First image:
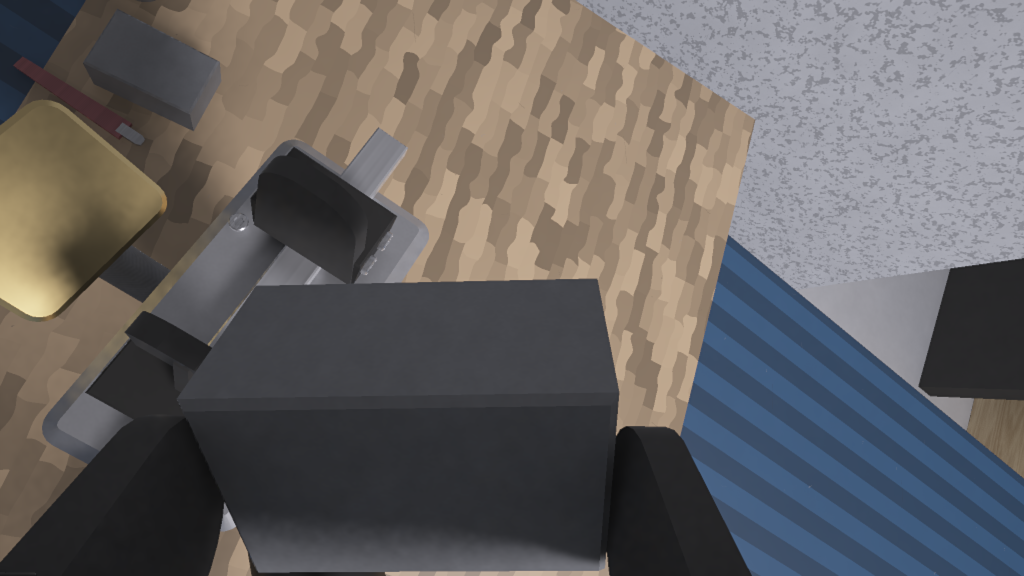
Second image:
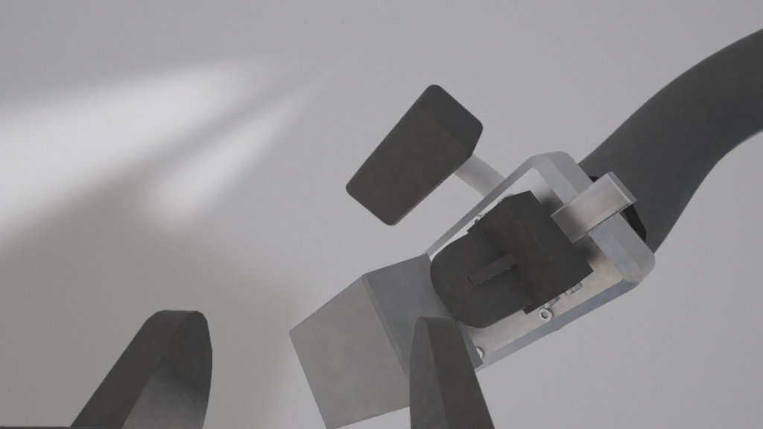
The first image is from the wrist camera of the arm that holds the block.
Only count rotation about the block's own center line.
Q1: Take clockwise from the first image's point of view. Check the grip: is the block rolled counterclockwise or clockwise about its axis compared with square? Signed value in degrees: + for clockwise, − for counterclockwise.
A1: -6.2
